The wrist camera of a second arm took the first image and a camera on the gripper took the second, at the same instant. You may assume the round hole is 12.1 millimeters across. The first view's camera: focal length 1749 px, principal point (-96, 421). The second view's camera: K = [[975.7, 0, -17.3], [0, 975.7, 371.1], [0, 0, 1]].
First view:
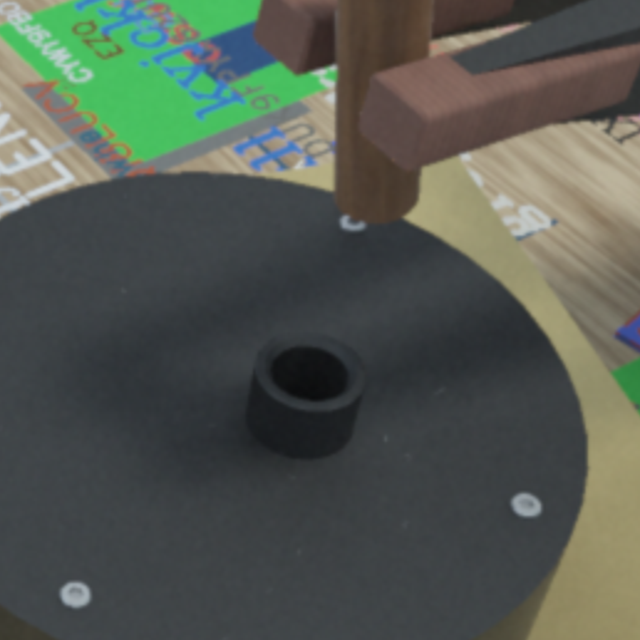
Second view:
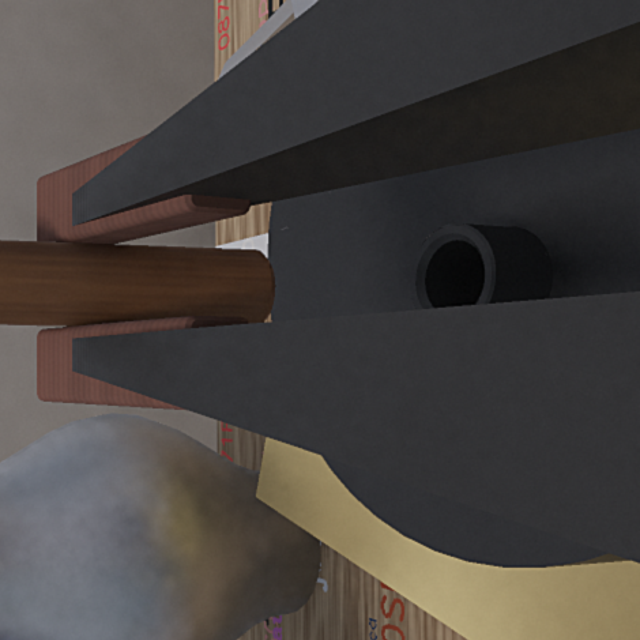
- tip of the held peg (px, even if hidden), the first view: (376, 198)
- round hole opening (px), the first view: (310, 368)
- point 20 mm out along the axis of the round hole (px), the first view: (331, 274)
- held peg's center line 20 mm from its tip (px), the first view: (381, 91)
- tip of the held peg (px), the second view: (260, 290)
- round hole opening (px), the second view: (448, 278)
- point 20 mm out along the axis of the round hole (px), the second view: (344, 273)
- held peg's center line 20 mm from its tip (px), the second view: (126, 286)
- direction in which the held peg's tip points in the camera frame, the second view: [0.99, 0.02, 0.15]
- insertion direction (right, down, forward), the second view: [0.94, 0.00, 0.33]
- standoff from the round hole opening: 36 mm
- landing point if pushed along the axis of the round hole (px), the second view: (457, 297)
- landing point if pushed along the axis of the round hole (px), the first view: (333, 377)
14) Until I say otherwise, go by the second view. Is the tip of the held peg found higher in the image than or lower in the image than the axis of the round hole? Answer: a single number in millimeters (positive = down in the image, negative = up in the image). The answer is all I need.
3
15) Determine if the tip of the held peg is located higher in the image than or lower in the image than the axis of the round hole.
lower
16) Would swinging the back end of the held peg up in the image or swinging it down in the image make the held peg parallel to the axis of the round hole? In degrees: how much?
0.6 degrees up
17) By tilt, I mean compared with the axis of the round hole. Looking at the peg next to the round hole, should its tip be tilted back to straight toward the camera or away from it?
Its tip should be tilted back away from the camera.
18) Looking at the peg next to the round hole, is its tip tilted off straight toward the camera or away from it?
Its tip is tilted off toward the camera.
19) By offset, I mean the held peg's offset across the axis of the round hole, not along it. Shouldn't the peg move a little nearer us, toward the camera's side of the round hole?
No
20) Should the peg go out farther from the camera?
Yes
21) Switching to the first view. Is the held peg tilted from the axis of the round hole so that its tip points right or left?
right
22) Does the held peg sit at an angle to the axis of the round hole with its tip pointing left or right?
right
